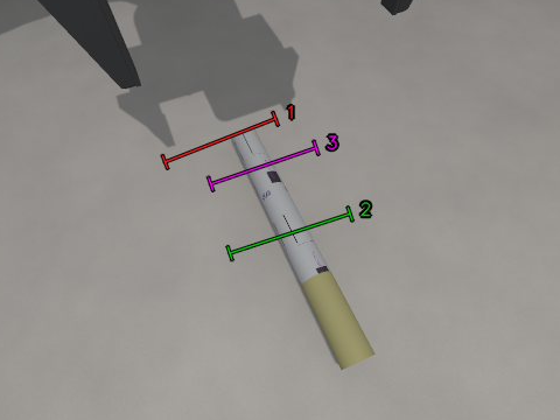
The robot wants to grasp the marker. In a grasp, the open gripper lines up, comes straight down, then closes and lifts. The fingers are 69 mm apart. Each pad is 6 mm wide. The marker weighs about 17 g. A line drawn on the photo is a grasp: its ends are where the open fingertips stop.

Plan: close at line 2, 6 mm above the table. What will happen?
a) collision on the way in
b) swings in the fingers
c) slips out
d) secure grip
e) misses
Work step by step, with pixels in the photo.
Open fingertips: [229, 253] and [350, 213]
Way in: clear.
The fingers overlap it by 10 mm from their tips.
Width at the pads: 15 mm
Once gripped, the pads press on it head-on.
Weight: about 17 g
Center of mass: [291, 229], 1 mm horizontally from the middle of where it's gripped
The pads can hold that.
Answer: d
